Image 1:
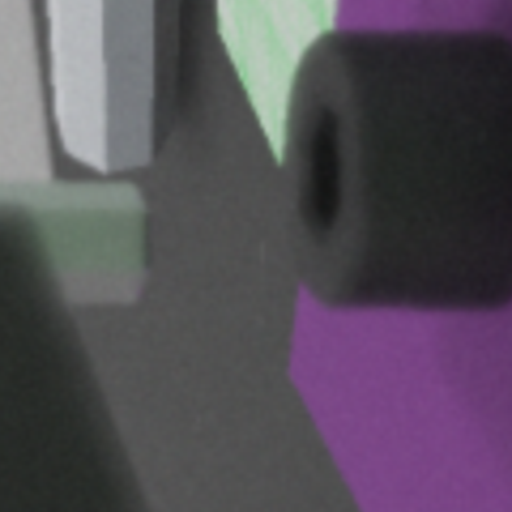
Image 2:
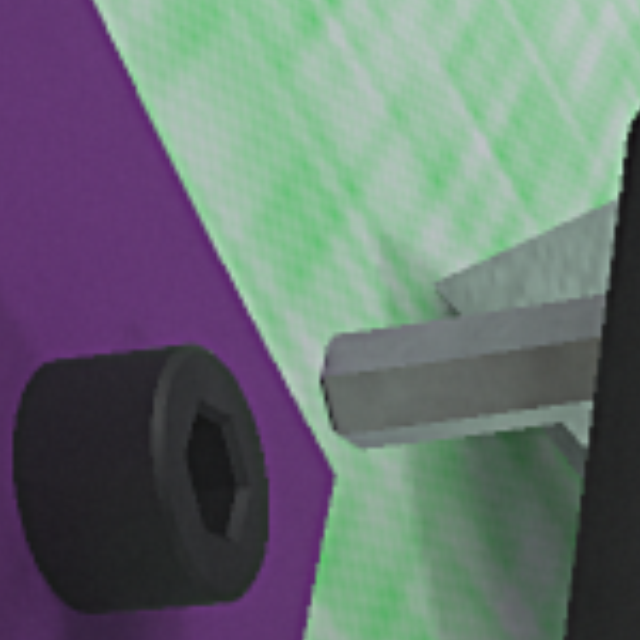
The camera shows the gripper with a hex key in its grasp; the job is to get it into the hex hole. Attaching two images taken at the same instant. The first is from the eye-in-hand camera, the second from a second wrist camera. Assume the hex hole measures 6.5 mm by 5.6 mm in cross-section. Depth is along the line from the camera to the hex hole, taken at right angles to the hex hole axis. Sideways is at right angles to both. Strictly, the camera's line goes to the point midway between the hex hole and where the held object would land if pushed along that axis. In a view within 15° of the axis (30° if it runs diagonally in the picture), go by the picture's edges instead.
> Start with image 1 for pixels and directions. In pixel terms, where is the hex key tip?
(139, 243)

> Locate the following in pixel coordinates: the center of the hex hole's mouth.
(318, 168)

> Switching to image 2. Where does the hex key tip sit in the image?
(340, 393)

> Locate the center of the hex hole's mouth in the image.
(218, 472)

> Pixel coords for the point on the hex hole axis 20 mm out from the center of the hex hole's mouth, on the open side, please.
(615, 420)

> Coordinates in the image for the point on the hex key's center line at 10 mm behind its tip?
(544, 364)

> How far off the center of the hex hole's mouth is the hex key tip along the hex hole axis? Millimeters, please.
7.9 mm

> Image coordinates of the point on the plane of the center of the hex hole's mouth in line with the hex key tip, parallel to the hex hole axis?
(187, 412)

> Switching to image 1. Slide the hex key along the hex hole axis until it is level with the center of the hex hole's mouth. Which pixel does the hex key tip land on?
(307, 245)

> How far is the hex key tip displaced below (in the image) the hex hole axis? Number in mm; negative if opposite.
3.6

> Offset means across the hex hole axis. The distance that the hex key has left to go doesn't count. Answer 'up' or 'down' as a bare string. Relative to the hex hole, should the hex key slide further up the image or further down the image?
up

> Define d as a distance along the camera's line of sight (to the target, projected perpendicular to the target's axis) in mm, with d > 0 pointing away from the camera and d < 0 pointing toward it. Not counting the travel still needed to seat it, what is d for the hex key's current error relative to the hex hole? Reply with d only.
1.9

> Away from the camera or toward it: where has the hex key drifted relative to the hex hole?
Away from it

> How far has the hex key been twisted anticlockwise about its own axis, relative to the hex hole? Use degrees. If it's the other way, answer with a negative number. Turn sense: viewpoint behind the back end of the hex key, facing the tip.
-1

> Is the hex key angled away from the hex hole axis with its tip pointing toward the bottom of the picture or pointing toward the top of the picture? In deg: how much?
0 degrees
